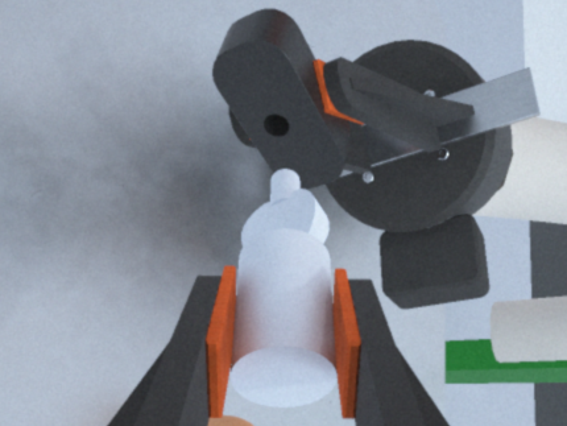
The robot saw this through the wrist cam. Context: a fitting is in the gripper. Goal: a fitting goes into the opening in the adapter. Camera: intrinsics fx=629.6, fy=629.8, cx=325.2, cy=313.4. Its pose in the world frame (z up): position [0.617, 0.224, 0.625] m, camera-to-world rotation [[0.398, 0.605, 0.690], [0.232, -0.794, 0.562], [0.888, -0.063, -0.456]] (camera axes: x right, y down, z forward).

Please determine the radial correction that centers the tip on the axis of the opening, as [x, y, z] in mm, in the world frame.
[1.7, -1.1, -8.4]

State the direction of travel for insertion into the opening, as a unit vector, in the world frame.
[0.00, 0.99, -0.13]

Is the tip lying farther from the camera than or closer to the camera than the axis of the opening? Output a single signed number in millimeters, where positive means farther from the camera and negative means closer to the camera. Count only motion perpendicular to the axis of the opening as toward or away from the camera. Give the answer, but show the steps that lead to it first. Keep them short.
Tip at (285, 180), opening at (276, 125)
Gap along the axis ≈ 27.6 mm
Pushed straight in, it lands at (302, 111)
Its miss has a component of 21.3 px closer to the camera
Scale that way ≈ 3.2 px/mm
Offset = 21.3 / 3.2 = 6.7 mm
Answer: -6.7

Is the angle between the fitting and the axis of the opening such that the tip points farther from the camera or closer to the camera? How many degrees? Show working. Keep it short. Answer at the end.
Tip at (285, 180)
50 mm back along its center line: (284, 351)
If it were straight, that would be at (242, 356)
The difference has a component of 12.0 px closer to the camera
At about 3.03 px/mm, that's 12.0 / 3.03 = 4.0 mm
Its tail end leans asin(4.0 / 50) = 5° that way, so its tip points farther from the camera
Answer: 5° farther

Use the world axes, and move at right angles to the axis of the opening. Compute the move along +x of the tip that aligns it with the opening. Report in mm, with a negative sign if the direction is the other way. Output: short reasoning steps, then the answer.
Move right ≈ -5.6 mm, along [0.63, 0.10, 0.77]
Move farther from the camera ≈ 6.7 mm, along [0.78, -0.08, -0.62]
x: -5.6 × 0.63 + 6.7 × 0.78 = 1.7 mm
Answer: +1.7

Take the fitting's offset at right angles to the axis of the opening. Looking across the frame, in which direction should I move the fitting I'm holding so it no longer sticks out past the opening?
To the left.

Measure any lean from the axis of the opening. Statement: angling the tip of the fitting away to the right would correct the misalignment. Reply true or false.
true

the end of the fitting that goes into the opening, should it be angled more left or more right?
right

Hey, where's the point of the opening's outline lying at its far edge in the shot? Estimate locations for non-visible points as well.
(273, 136)

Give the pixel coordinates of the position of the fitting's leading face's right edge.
(299, 182)

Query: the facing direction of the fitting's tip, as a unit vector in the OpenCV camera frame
[-0.04, -0.76, 0.65]

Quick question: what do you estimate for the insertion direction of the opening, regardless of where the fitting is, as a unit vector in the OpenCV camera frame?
[0.12, -0.78, 0.61]
